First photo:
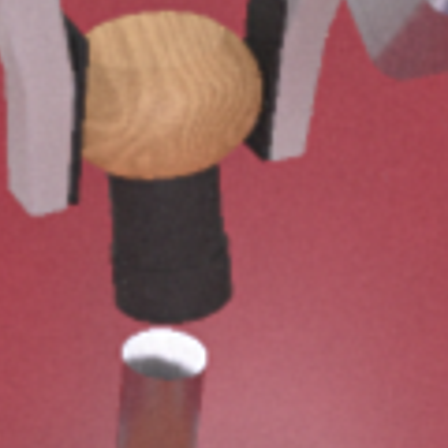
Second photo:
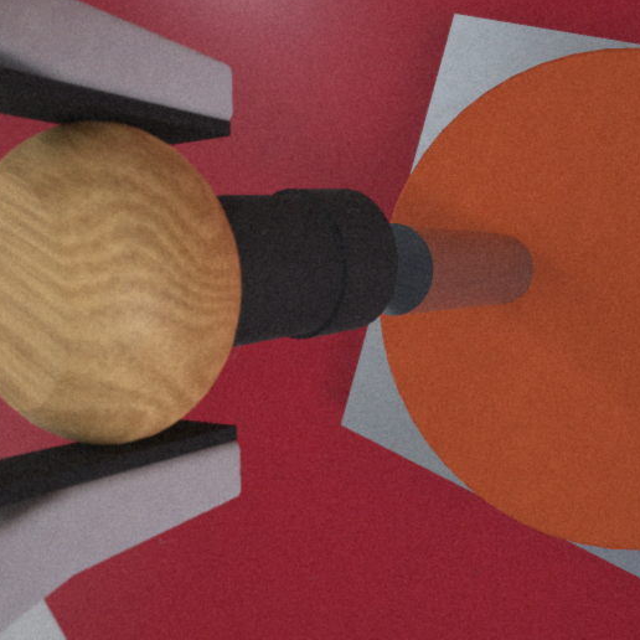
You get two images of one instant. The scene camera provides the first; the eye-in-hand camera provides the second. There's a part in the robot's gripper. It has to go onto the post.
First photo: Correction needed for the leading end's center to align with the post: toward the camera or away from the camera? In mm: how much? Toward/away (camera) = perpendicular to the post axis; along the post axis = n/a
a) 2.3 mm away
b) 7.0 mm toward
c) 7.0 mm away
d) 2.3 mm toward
d
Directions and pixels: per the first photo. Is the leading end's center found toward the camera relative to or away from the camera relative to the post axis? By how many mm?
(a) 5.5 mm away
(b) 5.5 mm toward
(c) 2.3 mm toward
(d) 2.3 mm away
d
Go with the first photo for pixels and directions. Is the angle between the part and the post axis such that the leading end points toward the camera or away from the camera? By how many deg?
Toward, 6.9°
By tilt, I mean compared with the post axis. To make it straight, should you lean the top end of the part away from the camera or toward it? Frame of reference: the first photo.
toward
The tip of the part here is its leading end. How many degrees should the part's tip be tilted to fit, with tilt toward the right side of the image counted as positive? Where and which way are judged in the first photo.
-8.9°
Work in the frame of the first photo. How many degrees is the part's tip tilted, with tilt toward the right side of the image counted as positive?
8.9°
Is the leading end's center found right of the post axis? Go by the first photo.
Yes
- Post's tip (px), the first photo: [164, 354]
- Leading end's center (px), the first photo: [173, 297]
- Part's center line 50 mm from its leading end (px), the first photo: [154, 67]
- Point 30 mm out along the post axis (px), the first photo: [175, 232]
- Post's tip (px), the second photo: [392, 269]
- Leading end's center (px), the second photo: [345, 259]
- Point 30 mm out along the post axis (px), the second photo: [290, 269]
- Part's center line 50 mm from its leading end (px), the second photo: [58, 287]
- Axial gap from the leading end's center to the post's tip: 12.9 mm
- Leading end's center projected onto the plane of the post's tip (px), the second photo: [384, 260]
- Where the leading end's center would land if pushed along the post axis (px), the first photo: [168, 348]
